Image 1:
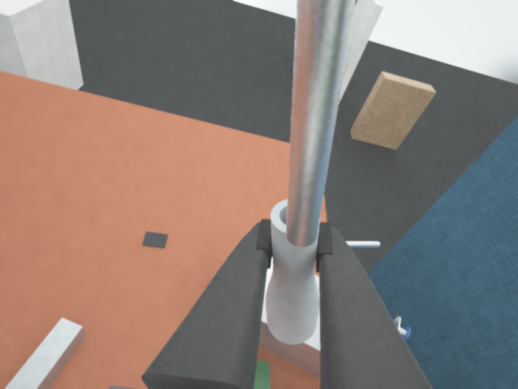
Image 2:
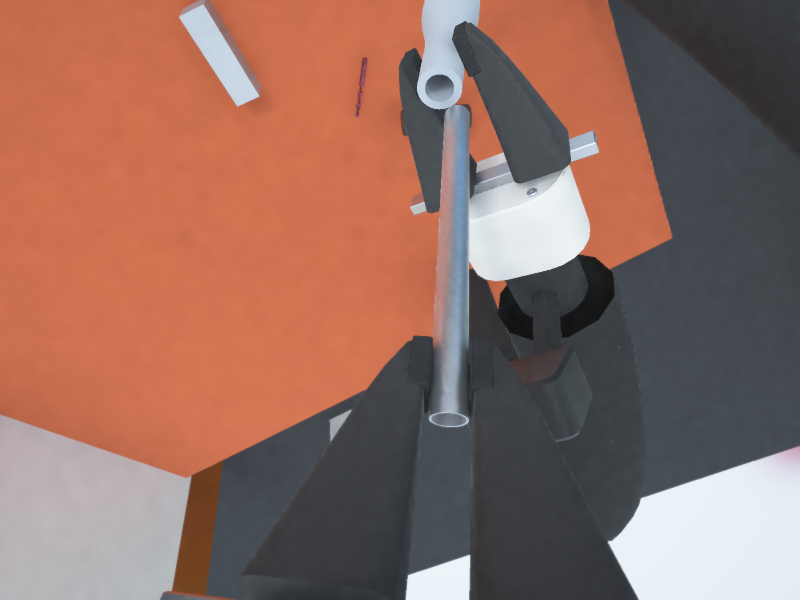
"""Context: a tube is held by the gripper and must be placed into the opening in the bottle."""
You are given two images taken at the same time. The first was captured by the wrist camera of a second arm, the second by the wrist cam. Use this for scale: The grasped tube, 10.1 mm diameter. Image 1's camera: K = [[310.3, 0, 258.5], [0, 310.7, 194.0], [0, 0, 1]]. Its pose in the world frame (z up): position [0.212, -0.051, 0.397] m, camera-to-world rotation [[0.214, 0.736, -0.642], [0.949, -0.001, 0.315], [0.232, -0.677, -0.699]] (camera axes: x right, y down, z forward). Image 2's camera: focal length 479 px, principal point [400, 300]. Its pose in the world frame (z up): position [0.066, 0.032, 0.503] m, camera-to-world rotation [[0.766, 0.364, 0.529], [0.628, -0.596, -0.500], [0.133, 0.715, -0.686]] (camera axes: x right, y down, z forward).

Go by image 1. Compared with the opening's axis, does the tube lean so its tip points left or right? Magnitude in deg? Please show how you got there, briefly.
Tip at [301, 234]
50 mm back along its center line: [316, 89]
If it were straight, that would be at [309, 85]
The difference has a component of 6.5 px right
At about 4.72 px/mm, that's 6.5 / 4.72 = 1.4 mm
Its rear end leans asin(1.4 / 50) = 2° that way, so its tip points left
Answer: 2° left
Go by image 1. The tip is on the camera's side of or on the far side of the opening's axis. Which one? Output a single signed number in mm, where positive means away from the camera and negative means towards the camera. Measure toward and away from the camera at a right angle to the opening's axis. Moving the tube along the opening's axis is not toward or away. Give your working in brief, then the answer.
Image 1: tip at [301, 234], opening at [295, 215]
Image 2: tip at [457, 116], opening at [439, 88]
Let g be the gap along the axis, d the offset away from image 1's camera, and s the offset to the right in image 1
s ≈ 2.3 mm
In image 1 it looks -6.1 mm out along the axis: 0.69 g + 0.73 d - 0.01 s = -6.1
In image 2 it looks 9.2 mm out along the axis: 0.5 g - 0.71 d - 0.49 s = 9.2
Solving: g = 3.8 mm, d = -11.9 mm
Answer: -11.9
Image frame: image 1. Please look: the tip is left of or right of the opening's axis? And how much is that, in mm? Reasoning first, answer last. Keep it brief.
Tip at [301, 234], opening at [295, 215]
Gap along the axis ≈ 3.7 mm
Pushed straight in, it lands at [300, 241]
Its miss has a component of 6.7 px right
Scale that way ≈ 2.89 px/mm
Offset = 6.7 / 2.89 = 2.3 mm
Answer: 2.3 mm right
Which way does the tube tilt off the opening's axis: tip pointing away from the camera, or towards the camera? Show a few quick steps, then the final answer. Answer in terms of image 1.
Tip at [301, 234]
50 mm back along its center line: [316, 89]
If it were straight, that would be at [309, 85]
The difference has a component of 4.3 px towards the camera
At about 1.99 px/mm, that's 4.3 / 1.99 = 2.2 mm
Its rear end leans asin(2.2 / 50) = 3° that way, so its tip points away from the camera
Answer: away
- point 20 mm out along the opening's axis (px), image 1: [296, 172]
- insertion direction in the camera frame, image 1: [0.05, 0.73, 0.68]
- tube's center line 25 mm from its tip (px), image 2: [455, 155]
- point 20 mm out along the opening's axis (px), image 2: [435, 117]
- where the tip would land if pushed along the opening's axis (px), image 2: [457, 110]
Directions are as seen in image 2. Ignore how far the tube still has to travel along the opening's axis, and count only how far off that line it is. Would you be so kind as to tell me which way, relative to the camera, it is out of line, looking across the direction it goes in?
Away from the camera
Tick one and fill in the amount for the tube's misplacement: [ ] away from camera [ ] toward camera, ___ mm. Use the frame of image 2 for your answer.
Away from camera, 8.8 mm
